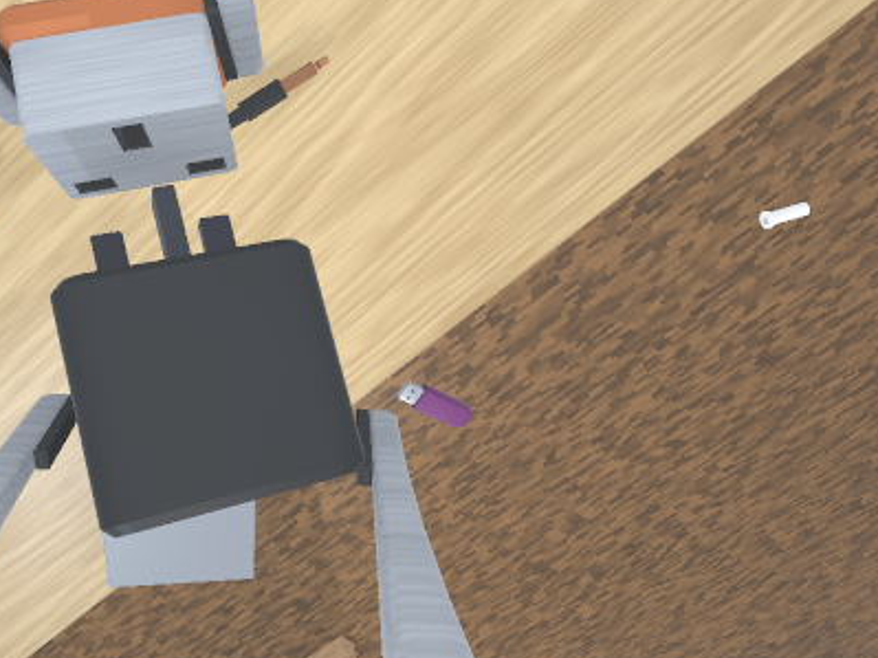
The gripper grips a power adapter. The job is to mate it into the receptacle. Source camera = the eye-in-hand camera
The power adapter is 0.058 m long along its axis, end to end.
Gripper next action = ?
Tilt the power adapter's tail end 3 deg left, pivoting on its tip. Twist it 12 deg counterclockwise, as seen from its tail end. Shift the power adapter 0.0018 m left and 0.0072 m to the near side. Then slide it straight in.

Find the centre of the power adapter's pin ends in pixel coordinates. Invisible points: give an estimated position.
(161, 209)

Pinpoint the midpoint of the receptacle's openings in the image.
(141, 155)

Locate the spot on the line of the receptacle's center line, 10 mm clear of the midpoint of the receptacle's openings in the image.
(150, 206)

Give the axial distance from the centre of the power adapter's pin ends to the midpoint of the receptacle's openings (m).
0.0081

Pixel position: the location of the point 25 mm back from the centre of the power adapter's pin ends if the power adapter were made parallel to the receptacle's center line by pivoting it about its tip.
(184, 333)

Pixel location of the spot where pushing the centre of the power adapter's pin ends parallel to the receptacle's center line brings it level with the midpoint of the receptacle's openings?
(154, 170)
